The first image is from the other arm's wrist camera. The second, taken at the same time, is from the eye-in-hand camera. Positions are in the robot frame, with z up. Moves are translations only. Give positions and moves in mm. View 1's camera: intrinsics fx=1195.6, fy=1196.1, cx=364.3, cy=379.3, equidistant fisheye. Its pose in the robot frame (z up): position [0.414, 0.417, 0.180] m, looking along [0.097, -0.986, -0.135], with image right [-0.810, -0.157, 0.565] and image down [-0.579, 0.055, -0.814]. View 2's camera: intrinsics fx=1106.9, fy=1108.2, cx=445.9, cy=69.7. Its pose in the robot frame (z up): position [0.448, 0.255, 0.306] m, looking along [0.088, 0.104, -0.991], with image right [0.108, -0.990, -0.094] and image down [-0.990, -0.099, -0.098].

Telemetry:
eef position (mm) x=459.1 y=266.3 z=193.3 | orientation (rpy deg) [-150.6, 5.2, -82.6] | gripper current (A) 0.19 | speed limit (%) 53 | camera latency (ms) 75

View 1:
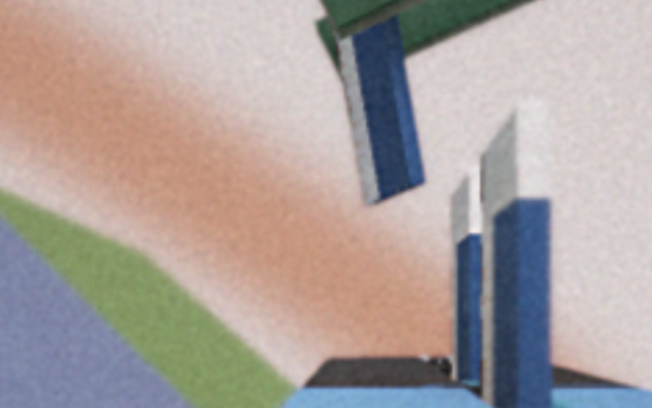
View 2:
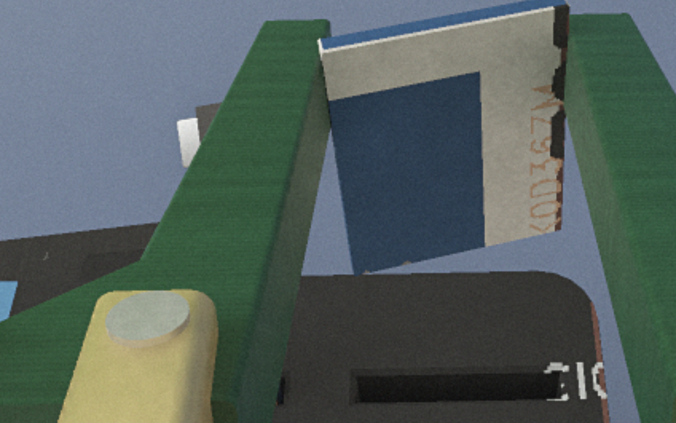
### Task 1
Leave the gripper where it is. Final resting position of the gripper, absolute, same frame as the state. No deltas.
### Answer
x=459.1 y=266.3 z=193.3
